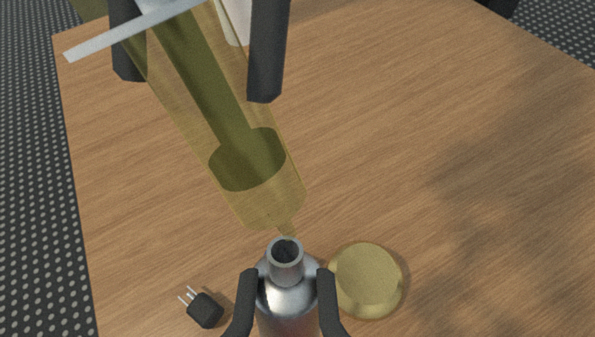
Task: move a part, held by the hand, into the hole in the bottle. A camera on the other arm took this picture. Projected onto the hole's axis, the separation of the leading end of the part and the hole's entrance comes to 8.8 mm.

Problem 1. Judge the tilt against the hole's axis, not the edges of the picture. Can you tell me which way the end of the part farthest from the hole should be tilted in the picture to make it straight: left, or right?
Right

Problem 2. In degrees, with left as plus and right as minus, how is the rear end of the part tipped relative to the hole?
+19°

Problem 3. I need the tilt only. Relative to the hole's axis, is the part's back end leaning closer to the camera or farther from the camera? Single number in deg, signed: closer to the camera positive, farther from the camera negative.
-7

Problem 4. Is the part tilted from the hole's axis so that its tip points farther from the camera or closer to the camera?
Closer

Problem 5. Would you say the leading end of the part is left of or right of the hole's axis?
Right

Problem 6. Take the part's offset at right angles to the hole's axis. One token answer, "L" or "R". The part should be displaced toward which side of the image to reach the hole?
L

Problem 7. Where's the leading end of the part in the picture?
[290, 235]

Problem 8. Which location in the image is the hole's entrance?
[285, 250]

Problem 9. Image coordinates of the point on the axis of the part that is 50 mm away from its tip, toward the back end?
[205, 80]

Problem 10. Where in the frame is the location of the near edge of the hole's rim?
[285, 263]

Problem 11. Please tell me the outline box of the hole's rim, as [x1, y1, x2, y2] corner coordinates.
[270, 238, 299, 263]

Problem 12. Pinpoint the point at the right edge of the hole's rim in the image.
[299, 249]

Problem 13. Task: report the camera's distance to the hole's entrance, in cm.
10.0 cm

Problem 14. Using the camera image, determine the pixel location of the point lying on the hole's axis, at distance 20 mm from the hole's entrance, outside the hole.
[282, 209]

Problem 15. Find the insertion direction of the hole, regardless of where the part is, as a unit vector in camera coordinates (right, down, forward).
[0.01, 0.75, 0.66]

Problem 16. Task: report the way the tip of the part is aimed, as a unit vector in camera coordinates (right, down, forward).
[0.35, 0.76, 0.54]

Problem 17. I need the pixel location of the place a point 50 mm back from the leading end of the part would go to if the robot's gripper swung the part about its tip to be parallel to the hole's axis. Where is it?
[283, 74]

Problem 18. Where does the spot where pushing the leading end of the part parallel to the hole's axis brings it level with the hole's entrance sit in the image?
[291, 252]
